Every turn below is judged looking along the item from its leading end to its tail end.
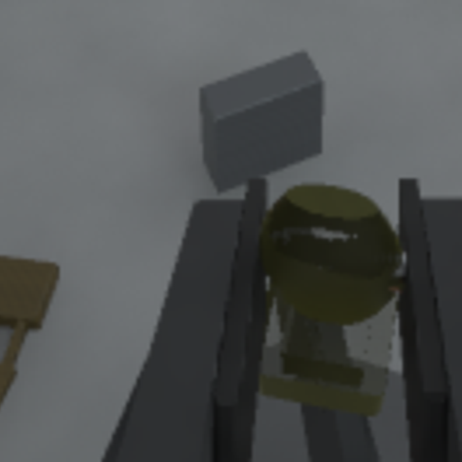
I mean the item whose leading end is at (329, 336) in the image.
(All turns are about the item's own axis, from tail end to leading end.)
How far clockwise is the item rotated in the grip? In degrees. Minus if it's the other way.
-10
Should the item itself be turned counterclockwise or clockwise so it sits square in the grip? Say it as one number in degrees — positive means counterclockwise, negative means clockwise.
-10
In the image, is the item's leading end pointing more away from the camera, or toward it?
Away
